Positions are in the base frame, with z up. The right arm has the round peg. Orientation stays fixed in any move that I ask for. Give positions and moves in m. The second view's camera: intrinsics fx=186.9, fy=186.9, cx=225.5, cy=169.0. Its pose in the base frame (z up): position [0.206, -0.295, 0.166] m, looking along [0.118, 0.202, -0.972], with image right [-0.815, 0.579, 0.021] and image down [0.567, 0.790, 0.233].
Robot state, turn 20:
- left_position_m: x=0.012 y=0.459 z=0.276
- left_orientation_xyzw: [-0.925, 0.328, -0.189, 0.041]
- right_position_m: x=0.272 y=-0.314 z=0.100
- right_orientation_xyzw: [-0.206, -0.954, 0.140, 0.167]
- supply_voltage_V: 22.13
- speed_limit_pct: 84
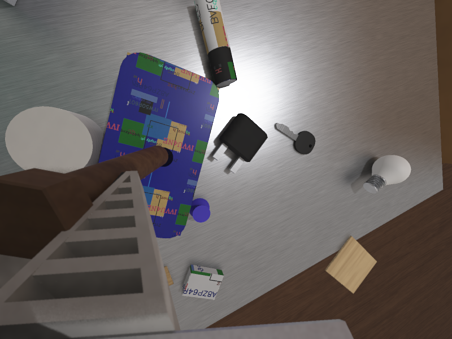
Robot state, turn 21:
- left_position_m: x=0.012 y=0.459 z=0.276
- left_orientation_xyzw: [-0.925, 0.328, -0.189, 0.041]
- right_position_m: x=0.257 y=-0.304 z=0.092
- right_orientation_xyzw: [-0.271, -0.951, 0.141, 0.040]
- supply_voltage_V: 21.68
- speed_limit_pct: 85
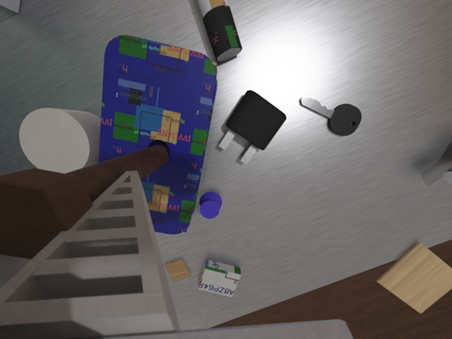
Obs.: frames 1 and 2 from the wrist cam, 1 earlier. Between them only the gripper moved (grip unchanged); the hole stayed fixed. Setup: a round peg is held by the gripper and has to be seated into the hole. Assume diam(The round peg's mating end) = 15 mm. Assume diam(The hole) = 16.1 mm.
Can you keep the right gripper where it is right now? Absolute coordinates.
x=0.257 y=-0.304 z=0.092
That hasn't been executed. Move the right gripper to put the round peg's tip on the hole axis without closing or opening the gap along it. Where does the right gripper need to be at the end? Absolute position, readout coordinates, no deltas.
x=0.255 y=-0.307 z=0.092
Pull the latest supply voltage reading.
21.68 V
